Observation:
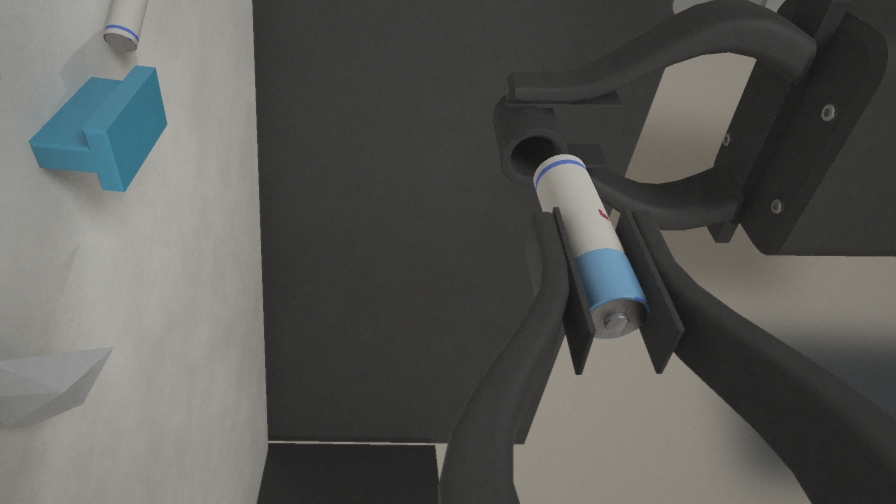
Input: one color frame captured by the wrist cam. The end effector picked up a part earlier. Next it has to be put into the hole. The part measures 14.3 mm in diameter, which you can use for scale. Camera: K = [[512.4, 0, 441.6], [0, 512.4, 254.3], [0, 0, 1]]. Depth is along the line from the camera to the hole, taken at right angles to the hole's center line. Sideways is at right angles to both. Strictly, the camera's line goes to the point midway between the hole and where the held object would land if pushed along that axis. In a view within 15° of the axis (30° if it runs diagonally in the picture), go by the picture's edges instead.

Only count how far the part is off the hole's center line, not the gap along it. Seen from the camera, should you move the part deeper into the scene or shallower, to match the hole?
Deeper
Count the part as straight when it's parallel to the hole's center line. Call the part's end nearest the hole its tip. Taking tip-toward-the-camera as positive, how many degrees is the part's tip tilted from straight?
3 degrees
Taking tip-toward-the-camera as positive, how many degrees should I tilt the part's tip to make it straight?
-3 degrees
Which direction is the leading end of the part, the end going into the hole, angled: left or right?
left
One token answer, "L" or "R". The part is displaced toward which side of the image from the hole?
R
